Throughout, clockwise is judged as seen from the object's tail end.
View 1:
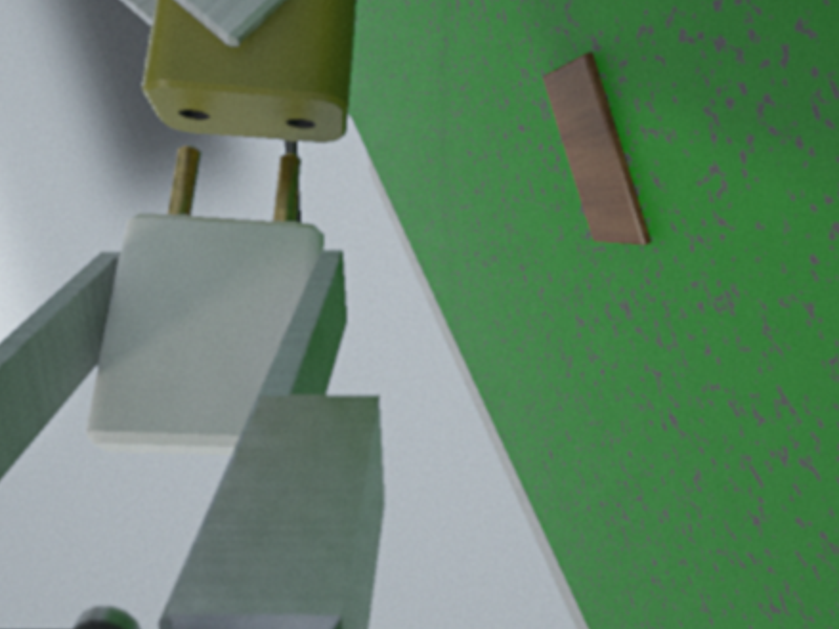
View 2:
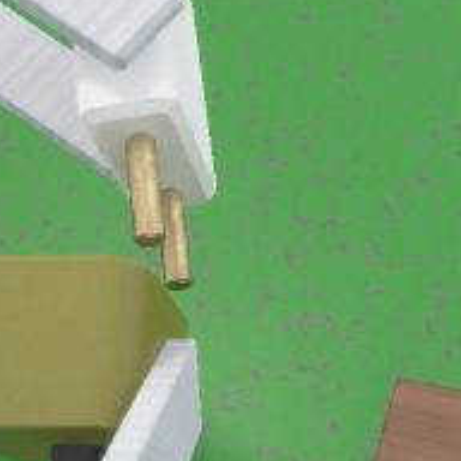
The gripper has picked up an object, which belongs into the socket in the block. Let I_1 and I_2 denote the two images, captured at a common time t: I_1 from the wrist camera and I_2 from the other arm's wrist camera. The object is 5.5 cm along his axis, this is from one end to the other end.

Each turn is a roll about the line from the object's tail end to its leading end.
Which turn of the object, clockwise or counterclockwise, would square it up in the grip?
counterclockwise
